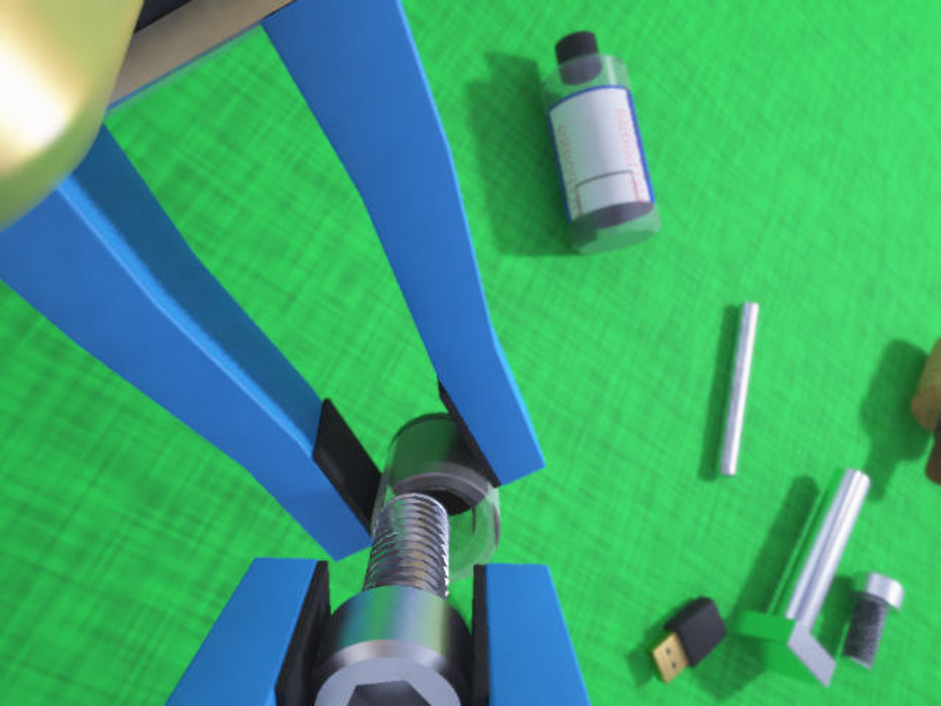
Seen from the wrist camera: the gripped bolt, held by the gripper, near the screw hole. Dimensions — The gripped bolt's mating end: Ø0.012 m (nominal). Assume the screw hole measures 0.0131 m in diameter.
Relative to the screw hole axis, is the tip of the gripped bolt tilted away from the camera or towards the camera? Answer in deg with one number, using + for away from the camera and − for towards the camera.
0
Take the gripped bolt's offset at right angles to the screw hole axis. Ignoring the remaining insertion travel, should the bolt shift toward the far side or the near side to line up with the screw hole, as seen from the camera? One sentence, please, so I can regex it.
It should shift toward the far side.
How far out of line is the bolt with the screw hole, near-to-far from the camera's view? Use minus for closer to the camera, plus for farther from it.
-1 mm
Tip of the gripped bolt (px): (413, 522)
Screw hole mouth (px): (435, 531)
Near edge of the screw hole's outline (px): (439, 496)
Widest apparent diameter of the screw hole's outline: 80 px
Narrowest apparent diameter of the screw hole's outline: 68 px
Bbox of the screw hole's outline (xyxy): [395, 496, 475, 564]
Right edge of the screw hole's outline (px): (475, 534)
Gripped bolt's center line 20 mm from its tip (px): (402, 607)
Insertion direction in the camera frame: [0.00, -0.33, 0.94]
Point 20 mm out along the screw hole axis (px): (429, 616)
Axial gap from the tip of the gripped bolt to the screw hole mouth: 0 mm
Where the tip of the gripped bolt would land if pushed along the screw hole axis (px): (413, 521)
